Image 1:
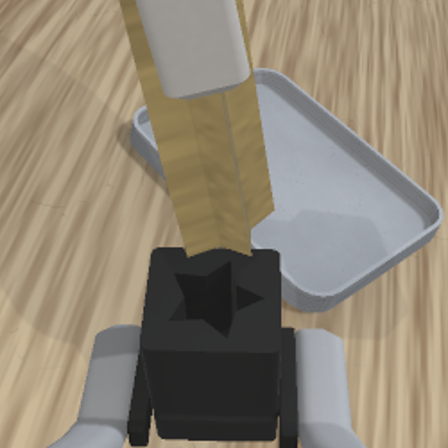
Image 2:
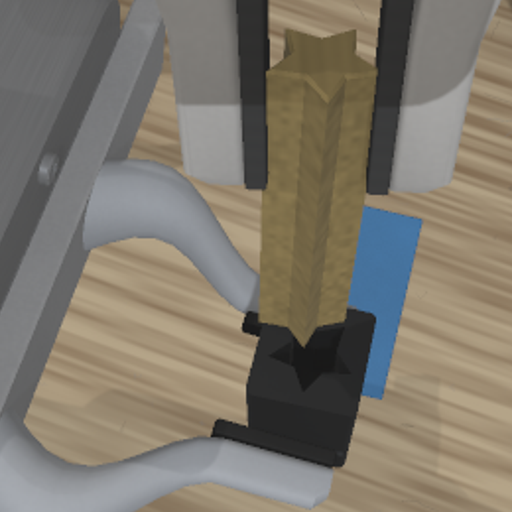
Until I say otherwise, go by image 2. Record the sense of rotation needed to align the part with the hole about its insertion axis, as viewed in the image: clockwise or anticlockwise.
clockwise

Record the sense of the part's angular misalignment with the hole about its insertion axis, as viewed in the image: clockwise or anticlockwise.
anticlockwise

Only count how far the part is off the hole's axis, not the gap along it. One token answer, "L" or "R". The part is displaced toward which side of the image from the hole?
L

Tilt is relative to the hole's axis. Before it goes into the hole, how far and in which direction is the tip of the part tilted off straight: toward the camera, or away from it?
7° toward the camera

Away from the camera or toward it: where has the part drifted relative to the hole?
Toward it

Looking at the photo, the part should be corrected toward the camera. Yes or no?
No

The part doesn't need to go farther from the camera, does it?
Yes, it does.
